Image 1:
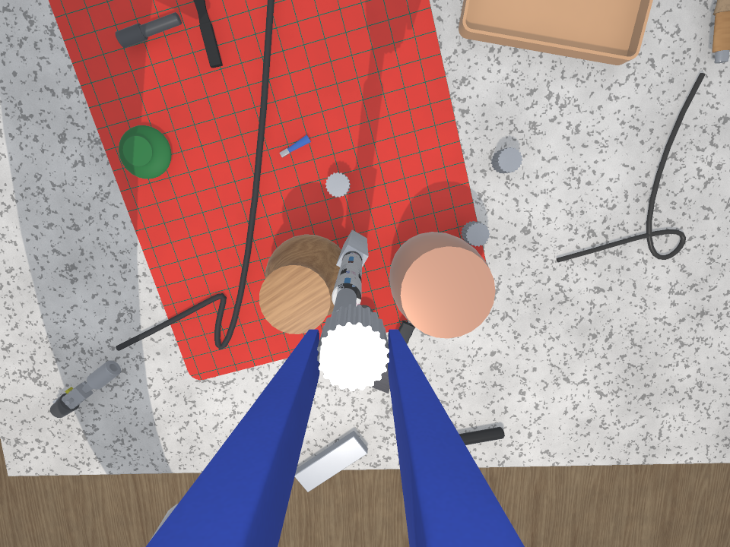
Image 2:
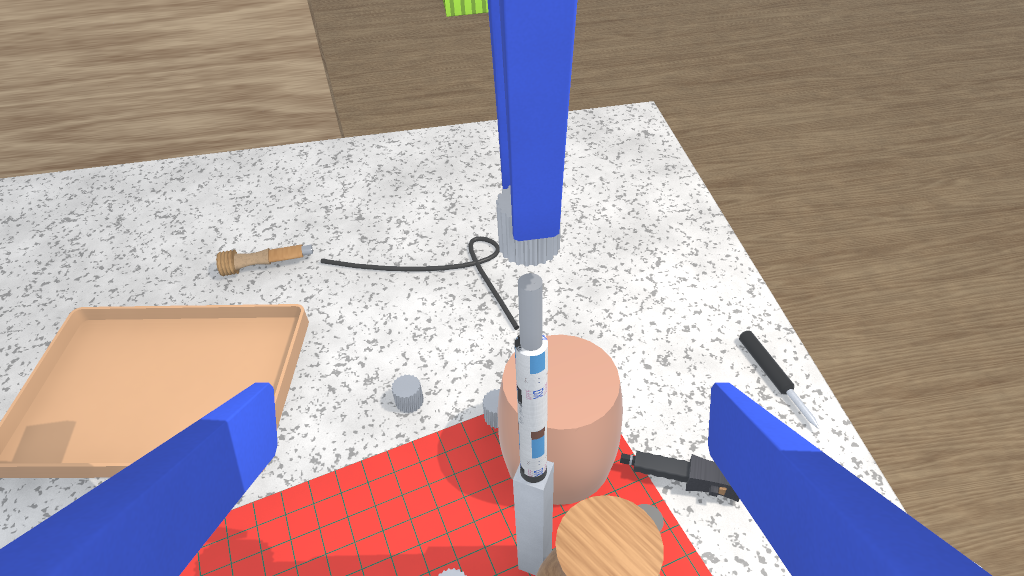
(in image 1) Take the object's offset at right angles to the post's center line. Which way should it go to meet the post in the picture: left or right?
Left
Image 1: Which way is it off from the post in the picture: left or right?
Right
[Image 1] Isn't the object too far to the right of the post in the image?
Yes
